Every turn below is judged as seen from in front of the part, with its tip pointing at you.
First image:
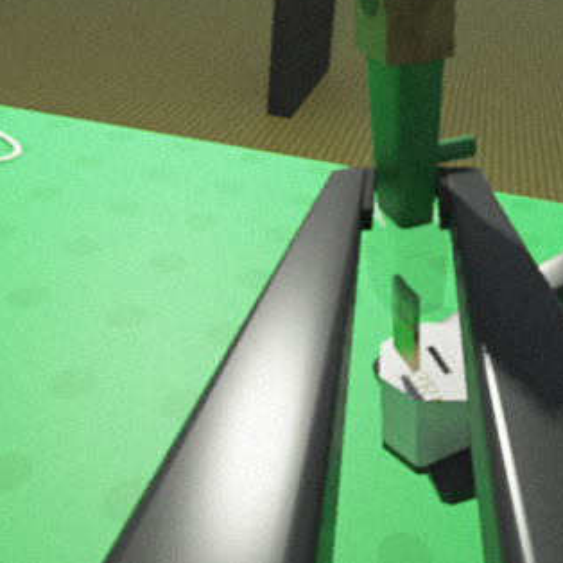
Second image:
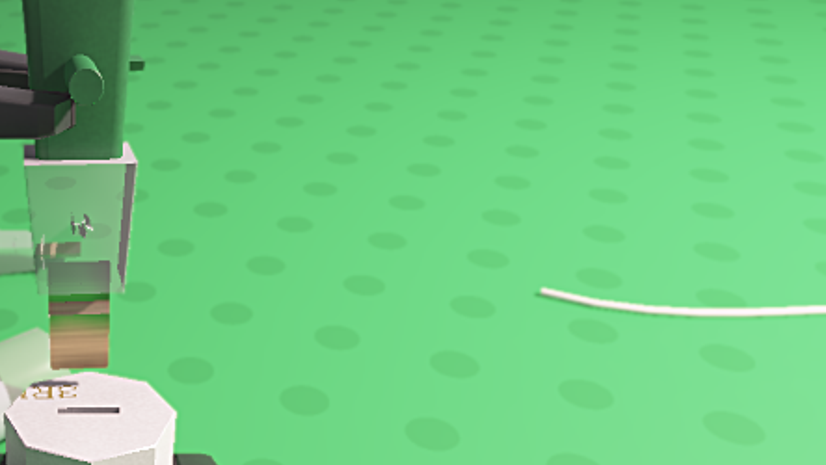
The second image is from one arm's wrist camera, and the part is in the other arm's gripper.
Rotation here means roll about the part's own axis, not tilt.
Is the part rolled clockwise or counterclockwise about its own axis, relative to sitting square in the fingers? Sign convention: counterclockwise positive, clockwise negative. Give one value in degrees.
-26.0
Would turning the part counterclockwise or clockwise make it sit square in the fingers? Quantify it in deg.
Counterclockwise, 26.0 degrees
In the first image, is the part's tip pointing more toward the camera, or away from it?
Away
